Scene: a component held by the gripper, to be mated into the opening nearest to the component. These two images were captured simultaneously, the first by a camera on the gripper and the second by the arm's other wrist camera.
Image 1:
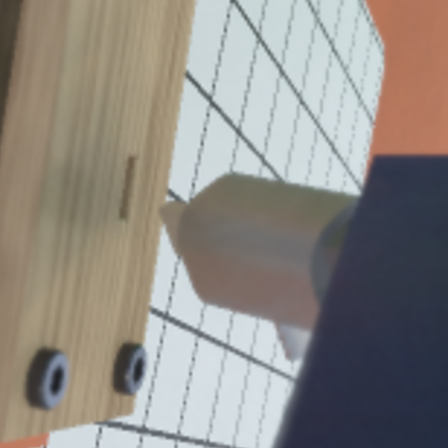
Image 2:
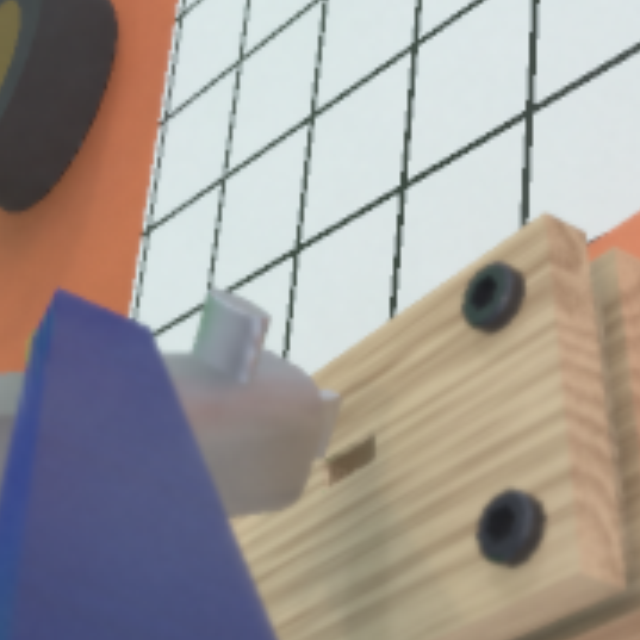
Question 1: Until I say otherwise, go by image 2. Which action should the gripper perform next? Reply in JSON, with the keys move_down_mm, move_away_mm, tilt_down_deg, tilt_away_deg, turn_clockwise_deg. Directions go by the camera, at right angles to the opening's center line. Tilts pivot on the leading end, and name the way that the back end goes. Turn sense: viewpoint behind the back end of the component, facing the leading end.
{"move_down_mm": 2.3, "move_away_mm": 2.6, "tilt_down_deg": -18, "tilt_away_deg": 19, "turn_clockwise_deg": 41}
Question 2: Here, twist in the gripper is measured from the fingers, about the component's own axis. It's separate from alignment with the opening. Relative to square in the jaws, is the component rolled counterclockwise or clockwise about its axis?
counterclockwise
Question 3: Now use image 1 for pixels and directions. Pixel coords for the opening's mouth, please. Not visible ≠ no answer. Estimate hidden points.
(129, 187)
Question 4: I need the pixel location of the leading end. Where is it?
(171, 227)
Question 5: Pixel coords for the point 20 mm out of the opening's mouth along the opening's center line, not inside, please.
(316, 213)
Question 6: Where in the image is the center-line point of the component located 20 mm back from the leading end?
(319, 261)
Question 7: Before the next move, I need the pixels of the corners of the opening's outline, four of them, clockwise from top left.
(129, 154), (138, 157), (128, 219), (119, 217)
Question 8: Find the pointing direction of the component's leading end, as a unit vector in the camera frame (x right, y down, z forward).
[-0.80, -0.18, 0.57]
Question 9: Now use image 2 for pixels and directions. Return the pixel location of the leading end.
(327, 423)
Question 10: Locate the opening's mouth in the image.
(348, 460)
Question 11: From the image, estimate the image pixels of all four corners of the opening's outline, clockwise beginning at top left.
(324, 462), (372, 432), (373, 457), (325, 486)
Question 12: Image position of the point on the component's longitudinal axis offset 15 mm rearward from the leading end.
(200, 435)
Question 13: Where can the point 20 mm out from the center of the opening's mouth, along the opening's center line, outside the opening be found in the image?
(157, 385)
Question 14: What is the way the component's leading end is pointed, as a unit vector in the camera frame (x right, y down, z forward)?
[0.78, -0.07, 0.63]
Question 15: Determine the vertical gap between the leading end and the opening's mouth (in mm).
5.1 mm
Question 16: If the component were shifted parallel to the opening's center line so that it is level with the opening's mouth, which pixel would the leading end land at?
(374, 442)
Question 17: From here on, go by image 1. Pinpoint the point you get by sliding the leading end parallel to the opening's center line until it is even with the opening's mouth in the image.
(124, 220)
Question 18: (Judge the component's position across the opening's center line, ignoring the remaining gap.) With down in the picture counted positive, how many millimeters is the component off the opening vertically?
3.5 mm
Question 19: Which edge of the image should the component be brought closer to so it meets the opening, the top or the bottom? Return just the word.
top
